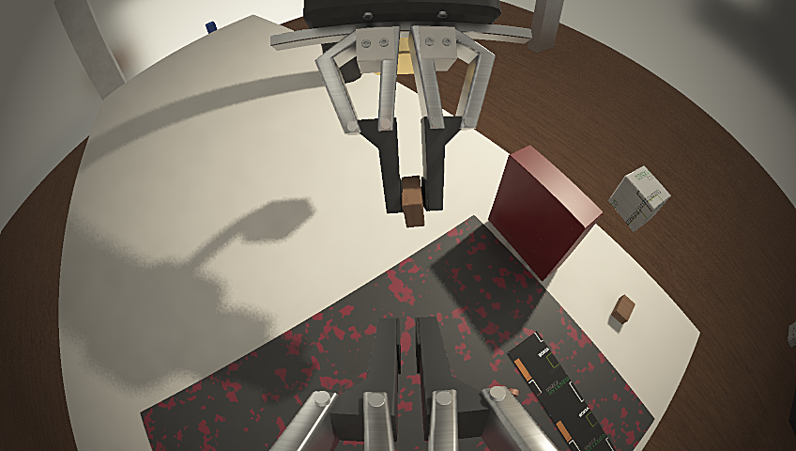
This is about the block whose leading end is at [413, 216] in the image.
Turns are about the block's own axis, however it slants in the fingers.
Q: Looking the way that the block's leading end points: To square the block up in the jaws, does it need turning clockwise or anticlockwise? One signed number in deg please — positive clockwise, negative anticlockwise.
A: -7
